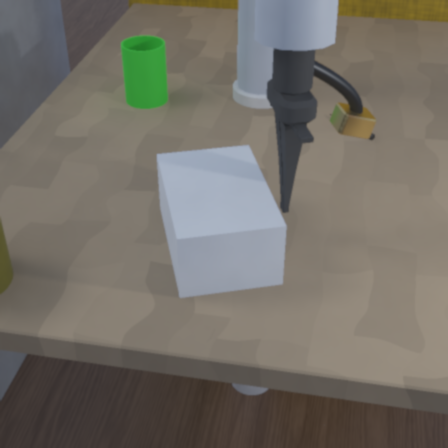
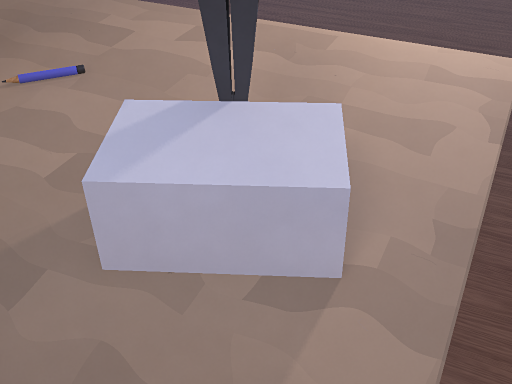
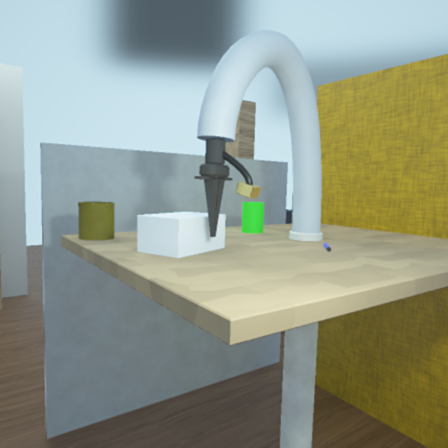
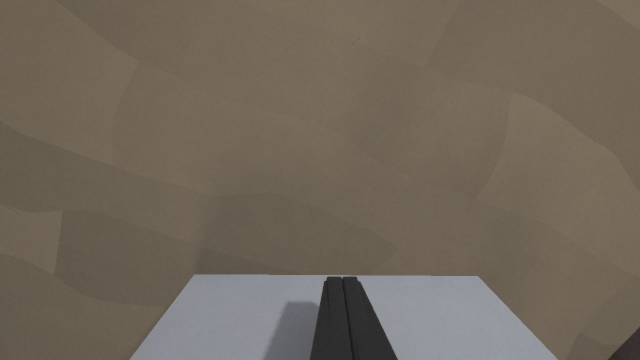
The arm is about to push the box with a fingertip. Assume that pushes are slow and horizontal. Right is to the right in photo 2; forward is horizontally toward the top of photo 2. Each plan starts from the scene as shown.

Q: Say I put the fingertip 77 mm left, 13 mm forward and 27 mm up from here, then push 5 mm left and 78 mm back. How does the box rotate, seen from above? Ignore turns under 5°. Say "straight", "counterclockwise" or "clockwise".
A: counterclockwise

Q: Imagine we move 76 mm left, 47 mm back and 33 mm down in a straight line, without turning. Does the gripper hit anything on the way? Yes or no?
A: Yes

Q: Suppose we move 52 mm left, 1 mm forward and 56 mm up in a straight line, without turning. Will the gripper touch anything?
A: No.

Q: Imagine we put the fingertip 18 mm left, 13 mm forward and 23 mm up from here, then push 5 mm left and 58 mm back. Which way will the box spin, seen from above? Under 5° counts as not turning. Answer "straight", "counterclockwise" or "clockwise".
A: counterclockwise

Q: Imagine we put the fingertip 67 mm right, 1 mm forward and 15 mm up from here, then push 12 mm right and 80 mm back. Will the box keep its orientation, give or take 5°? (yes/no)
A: no
